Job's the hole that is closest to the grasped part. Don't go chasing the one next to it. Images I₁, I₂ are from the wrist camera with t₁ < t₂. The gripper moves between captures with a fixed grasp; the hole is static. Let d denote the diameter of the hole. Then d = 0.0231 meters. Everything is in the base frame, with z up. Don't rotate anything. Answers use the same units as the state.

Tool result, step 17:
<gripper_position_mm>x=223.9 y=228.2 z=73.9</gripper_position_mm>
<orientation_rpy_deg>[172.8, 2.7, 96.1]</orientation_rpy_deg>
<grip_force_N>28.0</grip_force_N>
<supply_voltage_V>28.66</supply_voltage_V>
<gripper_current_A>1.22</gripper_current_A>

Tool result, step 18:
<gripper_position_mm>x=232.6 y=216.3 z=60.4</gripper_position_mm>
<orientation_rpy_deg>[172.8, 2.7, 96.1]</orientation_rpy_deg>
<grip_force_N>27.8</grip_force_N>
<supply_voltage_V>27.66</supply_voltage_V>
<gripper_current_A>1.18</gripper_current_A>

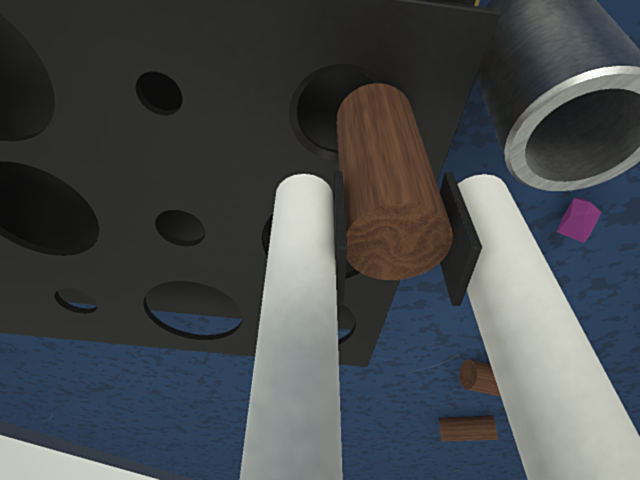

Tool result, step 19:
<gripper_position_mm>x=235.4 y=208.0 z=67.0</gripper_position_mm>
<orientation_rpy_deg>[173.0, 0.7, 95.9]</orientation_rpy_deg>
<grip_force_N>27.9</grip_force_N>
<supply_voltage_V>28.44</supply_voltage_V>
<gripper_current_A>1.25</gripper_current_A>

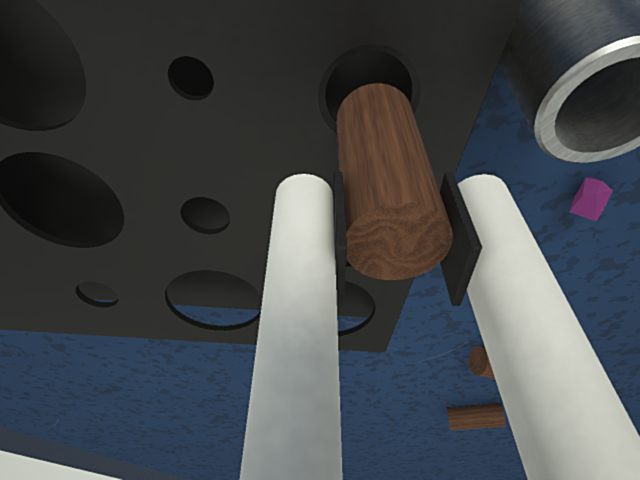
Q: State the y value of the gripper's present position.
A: 208.0 mm
